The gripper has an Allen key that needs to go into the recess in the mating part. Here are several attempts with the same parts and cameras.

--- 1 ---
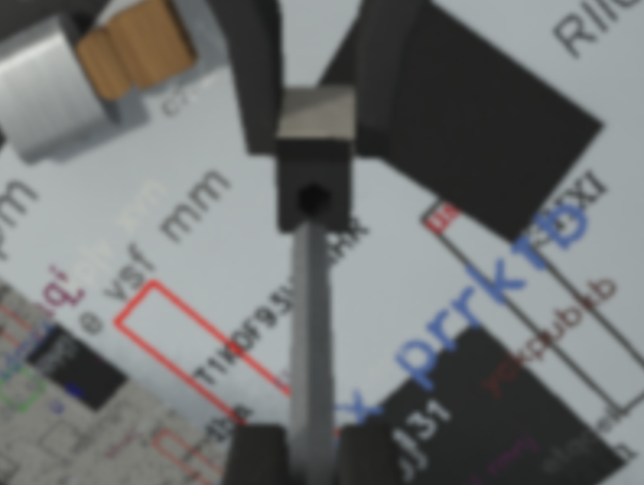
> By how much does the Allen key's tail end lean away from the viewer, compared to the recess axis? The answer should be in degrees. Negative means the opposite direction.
-2
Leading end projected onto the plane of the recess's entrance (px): [314, 199]
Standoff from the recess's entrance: 10.3 mm

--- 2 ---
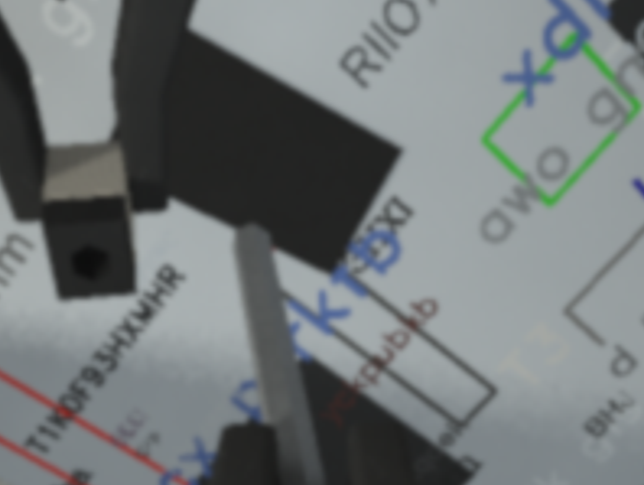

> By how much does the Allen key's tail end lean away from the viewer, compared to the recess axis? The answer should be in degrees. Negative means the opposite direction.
0
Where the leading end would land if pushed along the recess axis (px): [249, 237]
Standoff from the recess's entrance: 0.6 mm

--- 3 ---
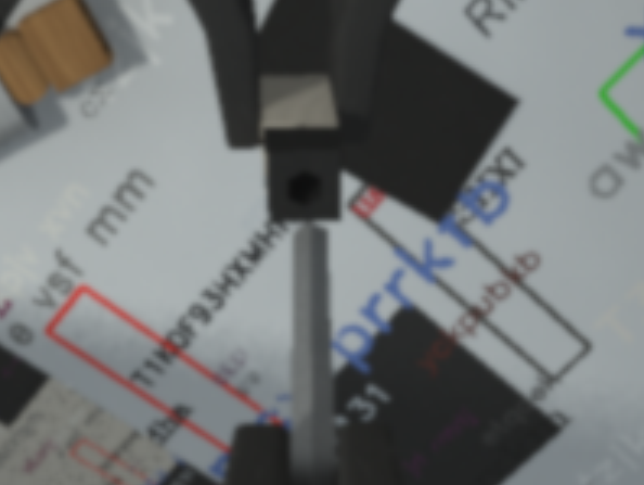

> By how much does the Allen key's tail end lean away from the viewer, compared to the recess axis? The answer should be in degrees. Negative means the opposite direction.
-3
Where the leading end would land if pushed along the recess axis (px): [304, 188]
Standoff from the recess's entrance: 13.3 mm
